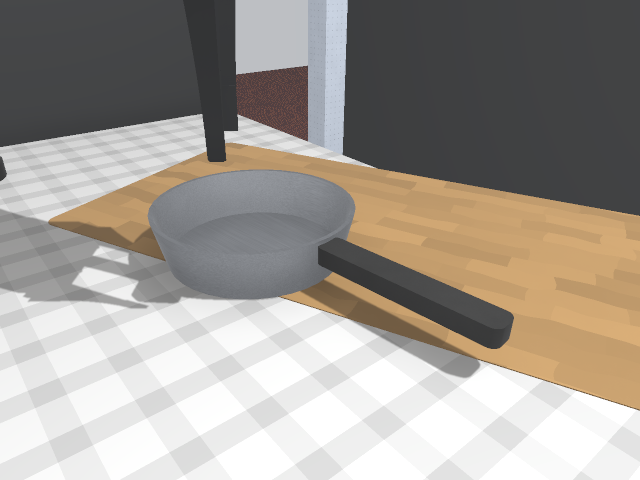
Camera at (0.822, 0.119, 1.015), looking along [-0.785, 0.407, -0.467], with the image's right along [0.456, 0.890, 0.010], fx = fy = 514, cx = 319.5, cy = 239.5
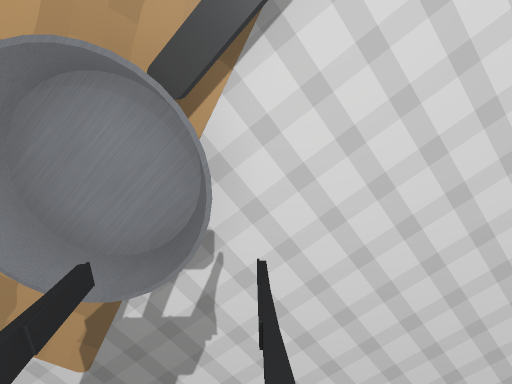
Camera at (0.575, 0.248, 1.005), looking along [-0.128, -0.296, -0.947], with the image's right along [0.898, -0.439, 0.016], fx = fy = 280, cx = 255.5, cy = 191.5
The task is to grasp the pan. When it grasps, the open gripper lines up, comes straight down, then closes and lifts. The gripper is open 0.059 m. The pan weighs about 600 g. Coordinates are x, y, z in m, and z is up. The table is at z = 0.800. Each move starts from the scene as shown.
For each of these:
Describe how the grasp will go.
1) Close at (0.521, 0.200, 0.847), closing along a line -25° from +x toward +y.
The fingers miss it, and close on air.
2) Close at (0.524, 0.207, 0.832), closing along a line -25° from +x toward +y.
It swings in the fingers, since they grip too far from its center of mass.
